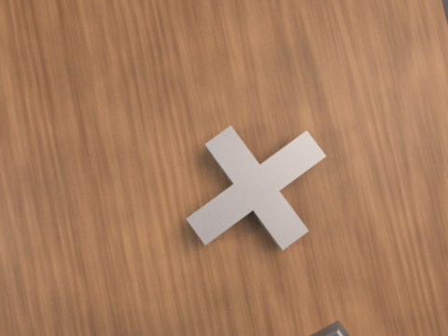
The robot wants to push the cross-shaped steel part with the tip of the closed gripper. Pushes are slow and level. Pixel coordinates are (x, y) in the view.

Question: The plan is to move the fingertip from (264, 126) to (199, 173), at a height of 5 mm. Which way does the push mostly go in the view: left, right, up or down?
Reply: left

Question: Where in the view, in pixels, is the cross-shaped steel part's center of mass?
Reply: (255, 188)

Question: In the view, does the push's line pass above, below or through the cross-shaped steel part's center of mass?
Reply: Above it

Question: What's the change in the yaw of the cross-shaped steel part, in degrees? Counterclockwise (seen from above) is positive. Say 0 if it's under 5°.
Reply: 49
